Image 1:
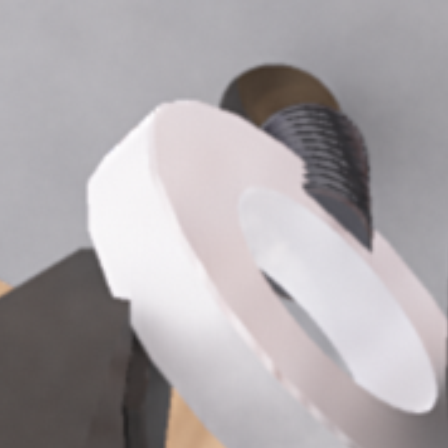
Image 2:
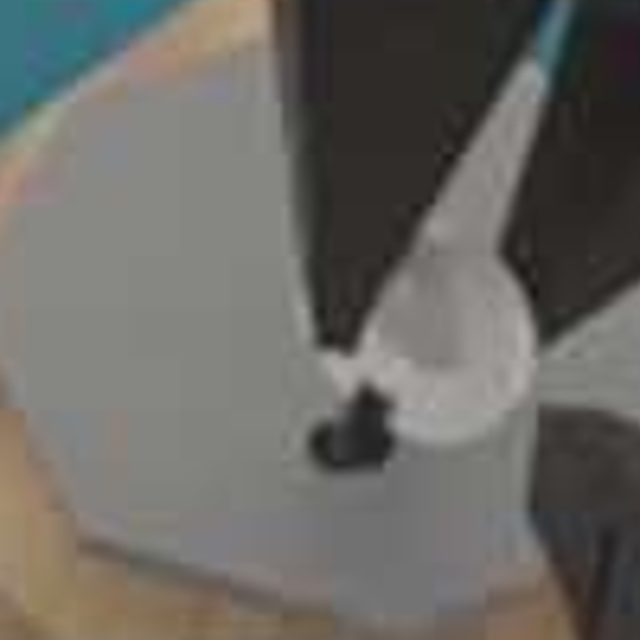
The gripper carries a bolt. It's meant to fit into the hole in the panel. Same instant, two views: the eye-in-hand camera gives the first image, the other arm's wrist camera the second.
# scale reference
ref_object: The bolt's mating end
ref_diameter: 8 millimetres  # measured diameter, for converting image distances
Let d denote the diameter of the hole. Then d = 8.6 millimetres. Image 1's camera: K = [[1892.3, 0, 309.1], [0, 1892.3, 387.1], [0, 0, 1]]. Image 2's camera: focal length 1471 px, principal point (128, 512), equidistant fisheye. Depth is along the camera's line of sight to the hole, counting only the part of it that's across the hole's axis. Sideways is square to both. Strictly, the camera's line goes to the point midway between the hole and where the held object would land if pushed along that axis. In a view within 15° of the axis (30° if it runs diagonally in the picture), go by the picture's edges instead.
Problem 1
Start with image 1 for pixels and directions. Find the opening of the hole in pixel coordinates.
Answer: (280, 123)
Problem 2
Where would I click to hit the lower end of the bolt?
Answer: (308, 155)
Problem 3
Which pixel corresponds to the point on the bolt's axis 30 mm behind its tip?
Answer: (308, 389)
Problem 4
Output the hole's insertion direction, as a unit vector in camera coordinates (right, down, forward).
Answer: [0.20, -0.55, 0.81]
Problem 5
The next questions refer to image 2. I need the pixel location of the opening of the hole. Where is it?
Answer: (339, 446)
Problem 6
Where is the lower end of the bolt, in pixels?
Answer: (359, 447)
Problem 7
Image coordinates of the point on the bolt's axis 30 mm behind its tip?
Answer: (433, 282)
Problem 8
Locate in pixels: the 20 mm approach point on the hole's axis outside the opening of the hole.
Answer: (352, 349)
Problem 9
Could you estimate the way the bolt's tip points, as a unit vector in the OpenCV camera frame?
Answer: [-0.15, 0.57, 0.81]
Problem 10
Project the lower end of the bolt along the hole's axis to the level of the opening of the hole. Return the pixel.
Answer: (358, 454)
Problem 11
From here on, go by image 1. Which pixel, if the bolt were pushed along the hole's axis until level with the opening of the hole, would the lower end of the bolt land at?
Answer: (313, 145)
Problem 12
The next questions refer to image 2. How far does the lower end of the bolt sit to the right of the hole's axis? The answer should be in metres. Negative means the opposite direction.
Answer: 0.003
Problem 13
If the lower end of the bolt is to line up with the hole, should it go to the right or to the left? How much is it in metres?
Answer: left, 0.003 m
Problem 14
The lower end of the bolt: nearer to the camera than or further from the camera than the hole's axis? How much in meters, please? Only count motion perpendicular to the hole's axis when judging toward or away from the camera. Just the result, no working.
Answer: nearer, 0.001 m
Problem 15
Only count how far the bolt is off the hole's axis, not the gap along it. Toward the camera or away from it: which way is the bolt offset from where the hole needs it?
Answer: Toward
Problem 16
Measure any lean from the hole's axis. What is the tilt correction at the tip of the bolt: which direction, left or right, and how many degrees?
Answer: Right, 10°
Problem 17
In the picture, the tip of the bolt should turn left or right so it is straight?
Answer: right
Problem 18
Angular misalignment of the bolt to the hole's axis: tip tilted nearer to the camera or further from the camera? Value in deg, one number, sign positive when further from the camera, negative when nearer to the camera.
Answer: -6
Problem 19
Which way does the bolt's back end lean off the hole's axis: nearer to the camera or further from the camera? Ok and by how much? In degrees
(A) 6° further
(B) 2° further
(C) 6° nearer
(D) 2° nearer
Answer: A
